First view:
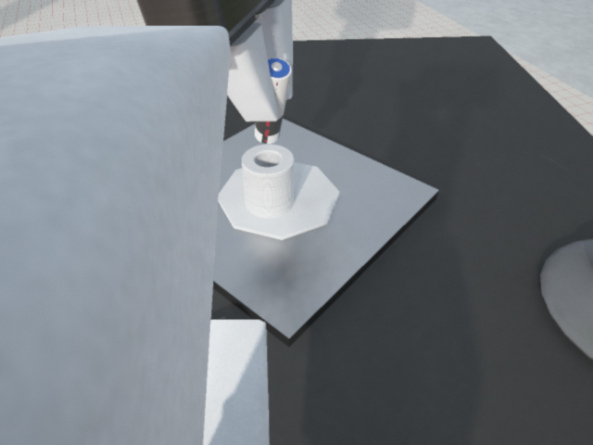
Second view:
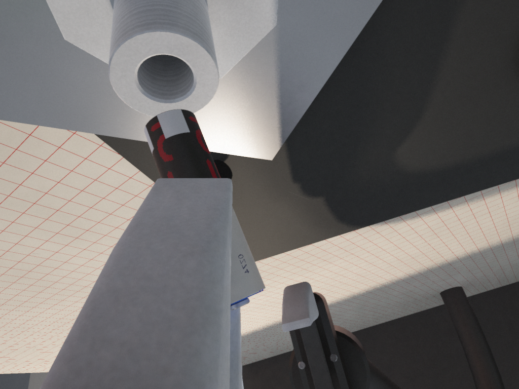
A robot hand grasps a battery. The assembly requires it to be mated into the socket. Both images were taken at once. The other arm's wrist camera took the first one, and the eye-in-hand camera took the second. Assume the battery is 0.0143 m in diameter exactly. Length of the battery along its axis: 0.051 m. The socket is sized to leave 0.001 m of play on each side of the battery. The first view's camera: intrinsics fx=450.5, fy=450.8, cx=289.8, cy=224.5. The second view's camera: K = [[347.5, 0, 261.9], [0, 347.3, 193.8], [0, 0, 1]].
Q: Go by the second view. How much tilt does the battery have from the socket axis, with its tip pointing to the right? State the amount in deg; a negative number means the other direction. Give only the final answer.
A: -16
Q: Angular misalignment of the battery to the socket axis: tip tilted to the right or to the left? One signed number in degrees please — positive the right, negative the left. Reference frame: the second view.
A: -16
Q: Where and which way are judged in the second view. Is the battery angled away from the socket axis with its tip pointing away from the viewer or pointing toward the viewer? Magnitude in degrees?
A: Toward, 14°
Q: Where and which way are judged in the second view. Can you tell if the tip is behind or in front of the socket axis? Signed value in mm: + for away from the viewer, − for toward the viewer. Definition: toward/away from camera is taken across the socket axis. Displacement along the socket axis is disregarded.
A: 0.6
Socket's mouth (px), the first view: [267, 158]
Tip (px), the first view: [267, 134]
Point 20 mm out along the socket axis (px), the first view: [266, 129]
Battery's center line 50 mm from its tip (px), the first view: [276, 67]
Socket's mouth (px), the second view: [166, 80]
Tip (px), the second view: [170, 124]
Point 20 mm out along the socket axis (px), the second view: [168, 129]
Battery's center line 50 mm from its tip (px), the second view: [238, 301]
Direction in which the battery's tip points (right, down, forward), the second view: [-0.39, -0.89, 0.24]
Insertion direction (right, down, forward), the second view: [-0.18, -0.83, 0.53]
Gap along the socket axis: 17.3 mm
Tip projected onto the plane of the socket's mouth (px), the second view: [167, 82]
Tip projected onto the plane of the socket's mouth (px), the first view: [267, 159]
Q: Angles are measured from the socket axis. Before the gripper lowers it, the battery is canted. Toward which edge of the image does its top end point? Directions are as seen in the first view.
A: Right
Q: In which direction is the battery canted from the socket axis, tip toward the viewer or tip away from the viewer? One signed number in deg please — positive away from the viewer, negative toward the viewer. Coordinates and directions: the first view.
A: 20
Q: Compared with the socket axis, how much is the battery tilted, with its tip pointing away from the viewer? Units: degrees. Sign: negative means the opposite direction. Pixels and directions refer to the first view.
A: 20
